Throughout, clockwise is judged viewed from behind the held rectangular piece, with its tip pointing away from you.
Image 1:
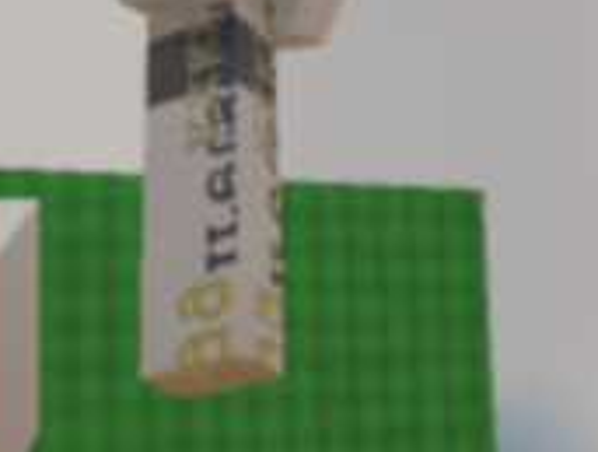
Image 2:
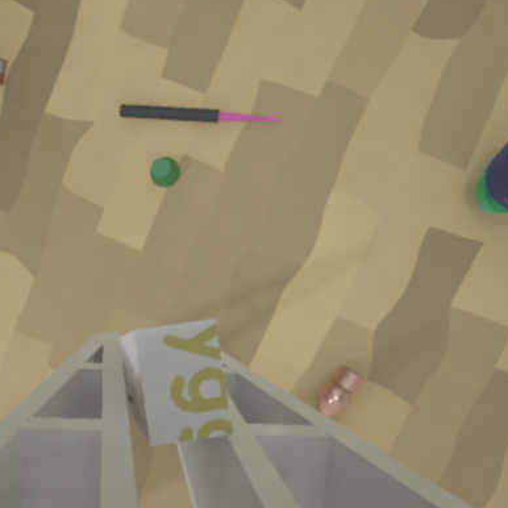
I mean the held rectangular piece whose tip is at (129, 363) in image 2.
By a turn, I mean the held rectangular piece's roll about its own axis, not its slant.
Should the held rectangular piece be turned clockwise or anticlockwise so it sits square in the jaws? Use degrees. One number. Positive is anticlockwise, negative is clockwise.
-10
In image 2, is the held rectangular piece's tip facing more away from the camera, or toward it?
Away
